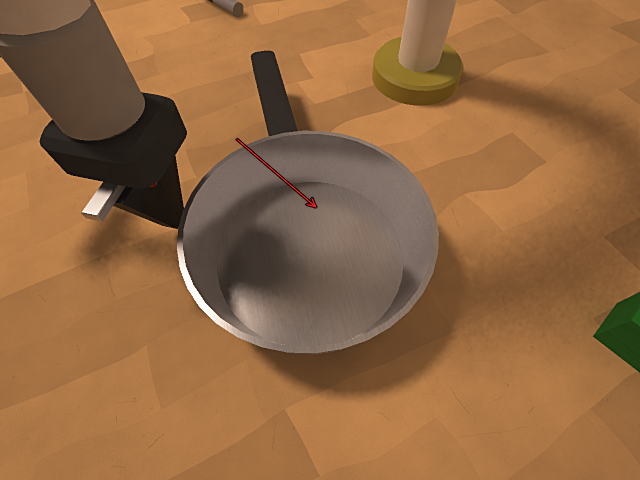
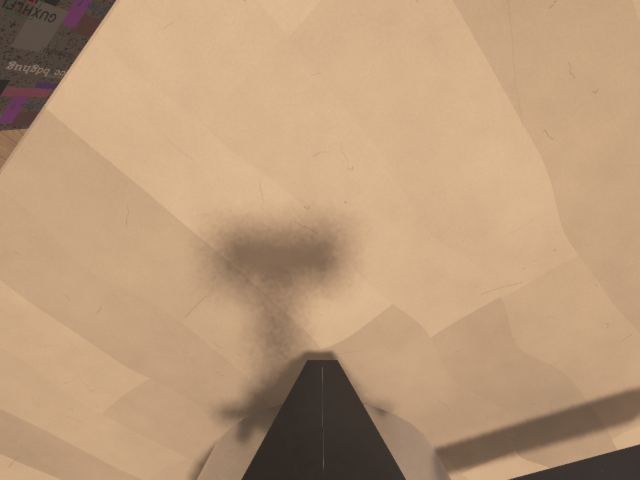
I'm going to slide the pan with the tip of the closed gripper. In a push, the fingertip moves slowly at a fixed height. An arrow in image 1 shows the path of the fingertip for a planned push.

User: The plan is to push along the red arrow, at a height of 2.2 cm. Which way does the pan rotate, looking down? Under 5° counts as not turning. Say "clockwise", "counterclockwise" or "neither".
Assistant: clockwise
